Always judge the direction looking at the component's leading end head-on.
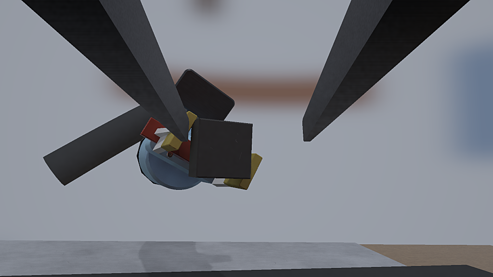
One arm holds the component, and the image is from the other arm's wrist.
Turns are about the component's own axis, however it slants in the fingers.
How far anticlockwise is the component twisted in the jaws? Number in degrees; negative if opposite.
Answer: 26.5
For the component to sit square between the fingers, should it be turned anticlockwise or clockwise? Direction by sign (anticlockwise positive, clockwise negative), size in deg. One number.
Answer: -26.5
